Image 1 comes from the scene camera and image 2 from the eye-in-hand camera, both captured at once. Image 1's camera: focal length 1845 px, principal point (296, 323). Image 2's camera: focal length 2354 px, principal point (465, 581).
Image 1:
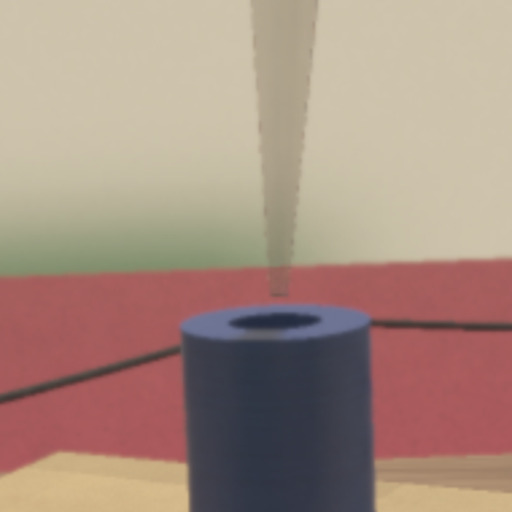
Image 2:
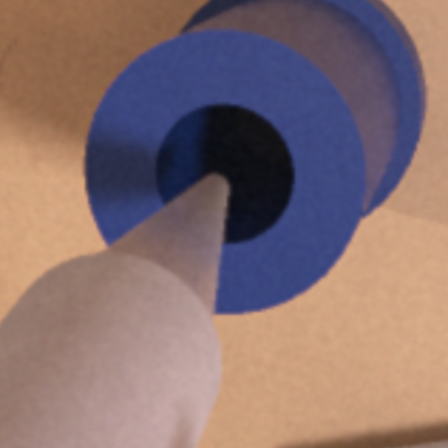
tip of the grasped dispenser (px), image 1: (278, 295)
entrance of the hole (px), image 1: (275, 321)
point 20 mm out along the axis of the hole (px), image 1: (268, 152)
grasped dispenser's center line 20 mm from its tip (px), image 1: (282, 125)
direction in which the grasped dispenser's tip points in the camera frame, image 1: [-0.02, 0.98, 0.18]
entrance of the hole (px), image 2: (224, 174)
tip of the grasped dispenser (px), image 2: (214, 187)
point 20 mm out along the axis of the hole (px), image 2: (189, 209)
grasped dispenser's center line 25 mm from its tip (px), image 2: (174, 256)
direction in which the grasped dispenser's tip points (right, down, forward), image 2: [0.01, -0.34, 0.94]
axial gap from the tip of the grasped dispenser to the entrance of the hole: 3.2 mm
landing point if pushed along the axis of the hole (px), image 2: (219, 182)
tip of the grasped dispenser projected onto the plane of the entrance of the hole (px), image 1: (279, 322)
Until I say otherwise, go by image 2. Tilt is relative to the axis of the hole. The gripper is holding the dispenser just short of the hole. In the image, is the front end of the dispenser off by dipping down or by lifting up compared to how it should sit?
up
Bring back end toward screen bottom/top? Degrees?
Toward screen top, 3°
